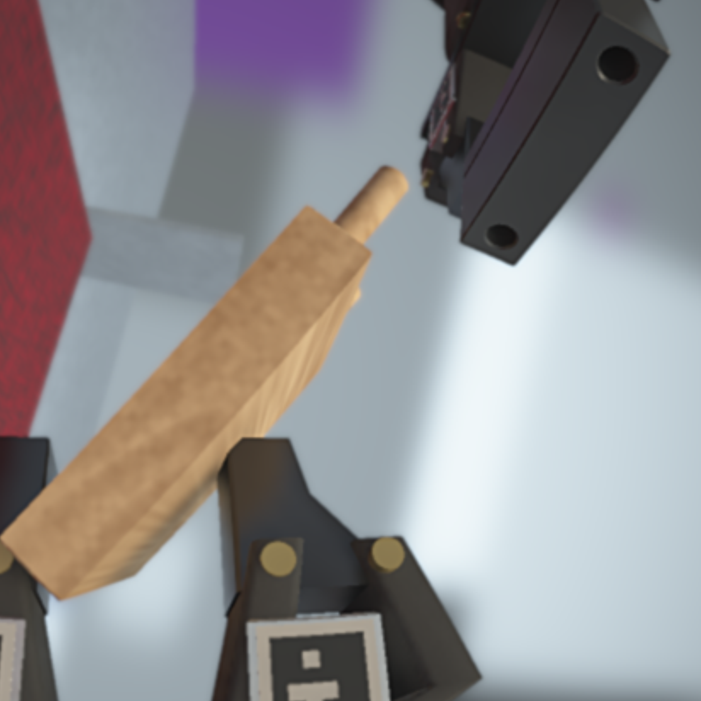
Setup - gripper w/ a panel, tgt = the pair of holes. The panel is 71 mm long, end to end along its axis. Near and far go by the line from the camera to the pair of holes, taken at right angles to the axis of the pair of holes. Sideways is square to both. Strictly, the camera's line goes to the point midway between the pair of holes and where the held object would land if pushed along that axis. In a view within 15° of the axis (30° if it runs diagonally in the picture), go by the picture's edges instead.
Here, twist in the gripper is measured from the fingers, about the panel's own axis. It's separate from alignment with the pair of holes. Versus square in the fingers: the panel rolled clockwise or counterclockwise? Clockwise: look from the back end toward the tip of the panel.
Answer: Counterclockwise
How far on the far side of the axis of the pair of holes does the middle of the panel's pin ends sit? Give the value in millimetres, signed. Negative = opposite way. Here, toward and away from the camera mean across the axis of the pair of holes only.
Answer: 16
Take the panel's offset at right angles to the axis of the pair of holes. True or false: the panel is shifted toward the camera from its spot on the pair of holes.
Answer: False
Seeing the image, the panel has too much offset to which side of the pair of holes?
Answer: The left
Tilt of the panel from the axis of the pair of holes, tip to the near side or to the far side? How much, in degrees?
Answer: Near side, 5°
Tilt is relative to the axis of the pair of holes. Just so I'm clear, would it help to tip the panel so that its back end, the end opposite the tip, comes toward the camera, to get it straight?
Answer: Yes
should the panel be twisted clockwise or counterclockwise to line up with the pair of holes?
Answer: clockwise
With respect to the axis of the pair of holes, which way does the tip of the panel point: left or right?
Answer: Right
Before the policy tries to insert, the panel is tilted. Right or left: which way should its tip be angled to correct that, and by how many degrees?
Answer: Left, 25 degrees
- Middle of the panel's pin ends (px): (370, 240)
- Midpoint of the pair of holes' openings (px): (555, 161)
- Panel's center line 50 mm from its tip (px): (176, 464)
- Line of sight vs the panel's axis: 61°
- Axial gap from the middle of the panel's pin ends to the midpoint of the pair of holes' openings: 7 mm
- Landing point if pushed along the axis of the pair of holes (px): (376, 211)
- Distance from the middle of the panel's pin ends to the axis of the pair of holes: 34 mm
